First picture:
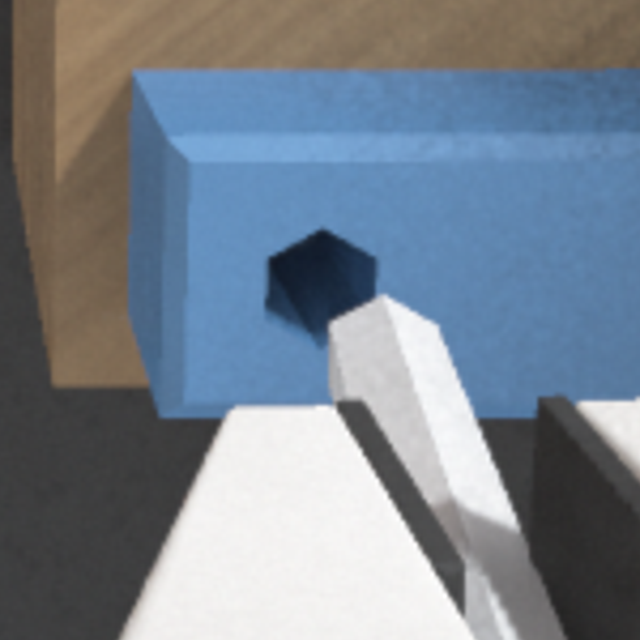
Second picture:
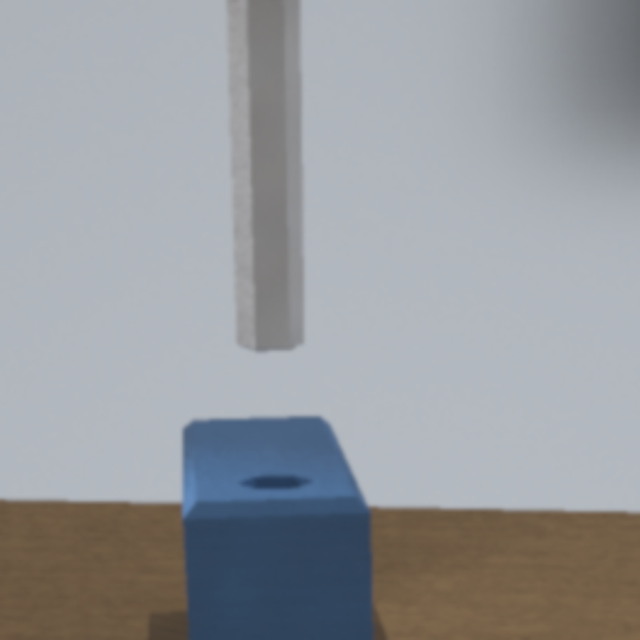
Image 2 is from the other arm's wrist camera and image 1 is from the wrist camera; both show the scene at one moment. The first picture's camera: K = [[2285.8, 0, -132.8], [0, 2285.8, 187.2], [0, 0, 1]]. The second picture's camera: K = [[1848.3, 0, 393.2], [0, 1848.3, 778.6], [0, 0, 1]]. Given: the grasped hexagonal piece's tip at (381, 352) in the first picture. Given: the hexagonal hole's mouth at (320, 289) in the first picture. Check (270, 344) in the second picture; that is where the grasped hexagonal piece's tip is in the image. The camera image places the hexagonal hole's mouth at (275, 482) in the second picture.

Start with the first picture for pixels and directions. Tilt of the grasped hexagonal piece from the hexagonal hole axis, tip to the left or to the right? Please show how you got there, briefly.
Tip at (381, 352)
30 mm back along its center line: (437, 528)
If it were straight, that would be at (497, 523)
The difference has a component of 59.1 px to the left
At about 20.19 px/mm, that's 59.1 / 20.19 = 2.9 mm
Its back end leans asin(2.9 / 30) = 6° that way, so its tip points to the right
Answer: Right
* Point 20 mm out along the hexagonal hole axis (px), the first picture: (375, 374)
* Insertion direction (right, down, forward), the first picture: [0.03, -0.21, 0.98]
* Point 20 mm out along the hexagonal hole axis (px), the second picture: (269, 300)
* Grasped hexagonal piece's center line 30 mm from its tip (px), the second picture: (264, 54)
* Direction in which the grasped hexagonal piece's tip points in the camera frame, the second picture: [-0.01, 0.90, 0.44]
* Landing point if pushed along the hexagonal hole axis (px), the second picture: (275, 480)
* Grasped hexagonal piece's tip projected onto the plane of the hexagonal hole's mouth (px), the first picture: (339, 289)
